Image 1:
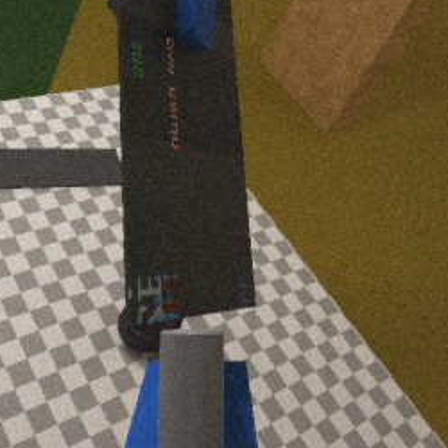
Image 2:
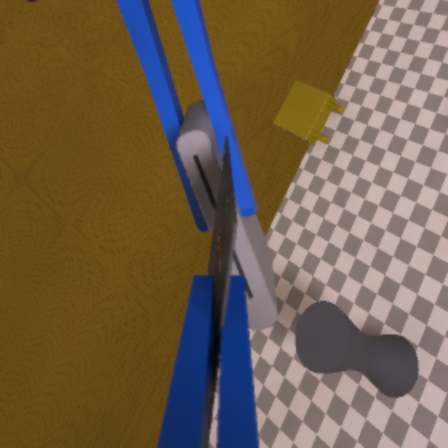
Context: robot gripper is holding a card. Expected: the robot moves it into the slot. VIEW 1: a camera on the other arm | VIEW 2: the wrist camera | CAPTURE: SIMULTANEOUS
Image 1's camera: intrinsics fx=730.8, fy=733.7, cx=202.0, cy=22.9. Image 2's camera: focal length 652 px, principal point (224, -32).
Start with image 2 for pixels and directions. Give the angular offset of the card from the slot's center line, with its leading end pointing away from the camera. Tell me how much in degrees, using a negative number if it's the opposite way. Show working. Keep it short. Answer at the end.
Leading end at (216, 214)
50 mm back along its center line: (217, 277)
If it were straight, that would be at (209, 292)
The difference has a component of 15.8 px toward the camera
At about 3.63 px/mm, that's 15.8 / 3.63 = 4.4 mm
Its rear end leans asin(4.4 / 50) = 5° that way, so its leading end points away from the camera
Answer: 5
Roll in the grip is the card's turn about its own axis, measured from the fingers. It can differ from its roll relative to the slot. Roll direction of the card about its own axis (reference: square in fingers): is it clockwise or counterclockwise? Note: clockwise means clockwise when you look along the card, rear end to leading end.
clockwise
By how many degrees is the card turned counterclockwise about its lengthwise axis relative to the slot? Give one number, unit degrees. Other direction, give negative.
-29
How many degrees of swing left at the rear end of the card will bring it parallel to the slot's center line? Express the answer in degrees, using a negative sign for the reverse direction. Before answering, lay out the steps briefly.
Leading end at (216, 214)
50 mm back along its center line: (217, 277)
If it were straight, that would be at (209, 292)
The difference has a component of 6.7 px right
At about 3.72 px/mm, that's 6.7 / 3.72 = 1.8 mm
Its rear end leans asin(1.8 / 50) = 2° that way, so its leading end points left
Answer: 2
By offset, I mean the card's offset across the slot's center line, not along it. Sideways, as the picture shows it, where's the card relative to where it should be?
Too far left
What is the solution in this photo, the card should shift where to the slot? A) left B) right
B
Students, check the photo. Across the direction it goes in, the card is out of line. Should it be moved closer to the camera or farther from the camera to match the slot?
Farther
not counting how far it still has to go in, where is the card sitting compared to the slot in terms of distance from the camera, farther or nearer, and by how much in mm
nearer, 5.6 mm
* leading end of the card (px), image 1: (200, 315)
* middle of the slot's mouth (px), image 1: (200, 329)
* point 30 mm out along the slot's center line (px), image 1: (201, 194)
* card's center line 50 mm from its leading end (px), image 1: (186, 93)
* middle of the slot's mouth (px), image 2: (223, 226)
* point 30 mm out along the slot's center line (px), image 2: (220, 270)
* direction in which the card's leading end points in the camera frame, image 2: [-0.02, 0.04, 1.00]
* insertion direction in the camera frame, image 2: [0.02, -0.05, 1.00]
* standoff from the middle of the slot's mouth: 2.9 mm
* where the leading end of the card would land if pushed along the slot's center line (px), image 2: (216, 210)
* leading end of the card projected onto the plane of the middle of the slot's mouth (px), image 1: (199, 329)
